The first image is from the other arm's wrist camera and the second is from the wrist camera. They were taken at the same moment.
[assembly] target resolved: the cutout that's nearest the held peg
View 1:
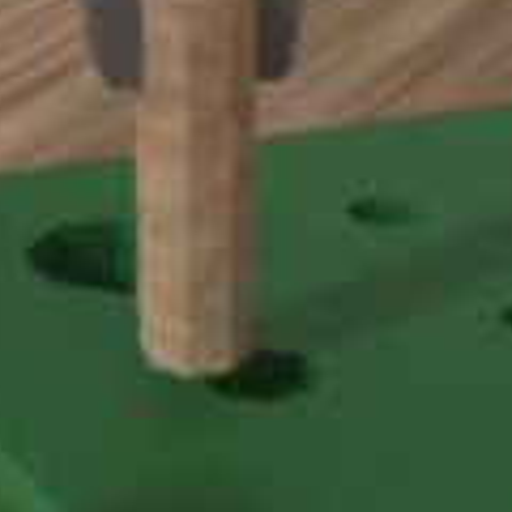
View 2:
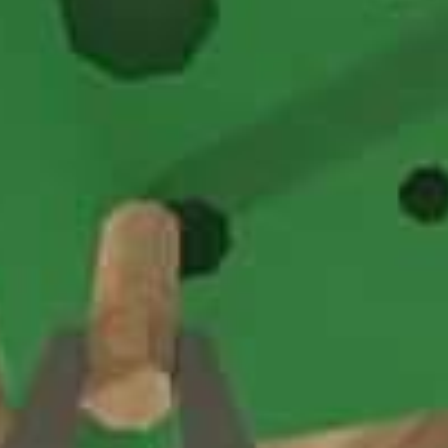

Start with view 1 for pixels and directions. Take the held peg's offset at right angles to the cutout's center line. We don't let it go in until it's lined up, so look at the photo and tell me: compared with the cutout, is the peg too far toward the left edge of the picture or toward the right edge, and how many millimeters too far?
Toward the left edge, 6.4 mm
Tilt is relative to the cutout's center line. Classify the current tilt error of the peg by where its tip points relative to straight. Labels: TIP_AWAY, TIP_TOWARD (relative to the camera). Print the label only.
TIP_AWAY
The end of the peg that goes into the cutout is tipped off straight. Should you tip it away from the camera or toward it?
toward
